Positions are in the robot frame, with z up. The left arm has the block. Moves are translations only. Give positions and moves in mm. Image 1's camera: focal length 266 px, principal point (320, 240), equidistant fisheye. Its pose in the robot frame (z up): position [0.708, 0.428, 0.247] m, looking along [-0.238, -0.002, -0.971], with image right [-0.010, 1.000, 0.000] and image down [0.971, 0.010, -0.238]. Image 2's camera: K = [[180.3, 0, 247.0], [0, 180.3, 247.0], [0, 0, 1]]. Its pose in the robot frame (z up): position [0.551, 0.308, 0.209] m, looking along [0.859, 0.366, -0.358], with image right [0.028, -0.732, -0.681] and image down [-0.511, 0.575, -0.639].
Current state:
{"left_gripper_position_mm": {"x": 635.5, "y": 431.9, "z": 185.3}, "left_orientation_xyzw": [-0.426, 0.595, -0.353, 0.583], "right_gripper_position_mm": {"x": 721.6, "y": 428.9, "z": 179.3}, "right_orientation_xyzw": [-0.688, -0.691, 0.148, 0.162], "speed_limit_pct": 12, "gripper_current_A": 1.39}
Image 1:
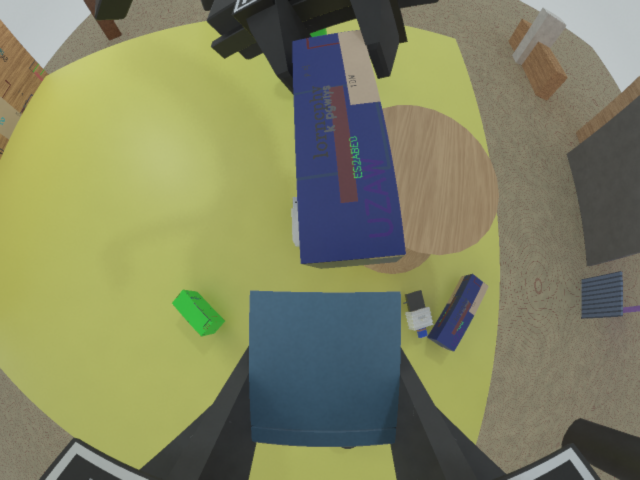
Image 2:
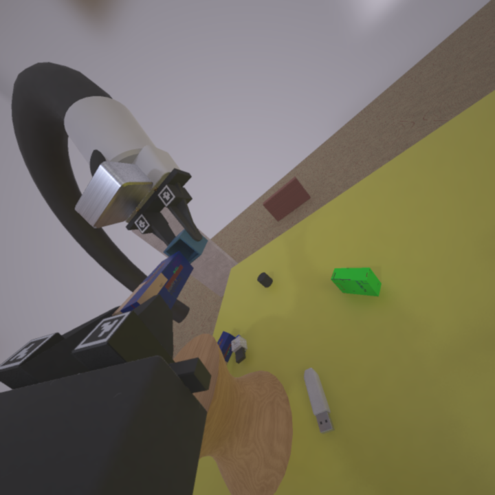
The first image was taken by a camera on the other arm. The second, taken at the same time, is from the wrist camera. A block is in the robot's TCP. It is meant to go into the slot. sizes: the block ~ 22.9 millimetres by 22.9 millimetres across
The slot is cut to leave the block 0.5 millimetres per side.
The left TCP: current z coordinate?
185.3
